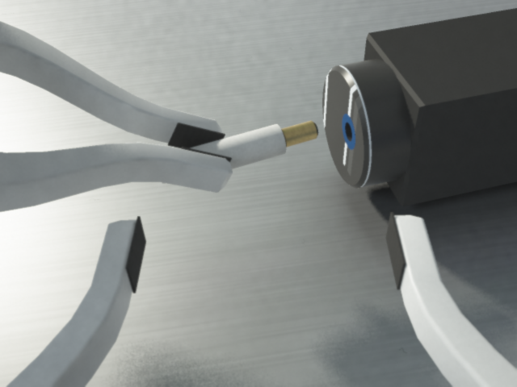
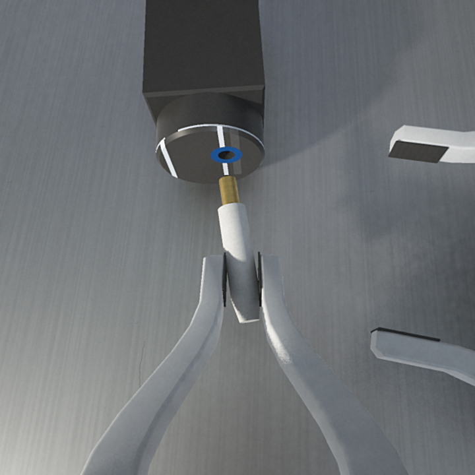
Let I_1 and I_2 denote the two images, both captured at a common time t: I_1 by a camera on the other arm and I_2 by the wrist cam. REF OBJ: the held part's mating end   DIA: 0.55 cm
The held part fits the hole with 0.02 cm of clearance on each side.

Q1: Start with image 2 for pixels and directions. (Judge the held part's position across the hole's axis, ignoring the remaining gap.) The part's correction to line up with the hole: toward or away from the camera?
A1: Away

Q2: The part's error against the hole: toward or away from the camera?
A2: Toward

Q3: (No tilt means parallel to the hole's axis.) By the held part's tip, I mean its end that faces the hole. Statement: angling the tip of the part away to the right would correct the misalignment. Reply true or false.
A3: true
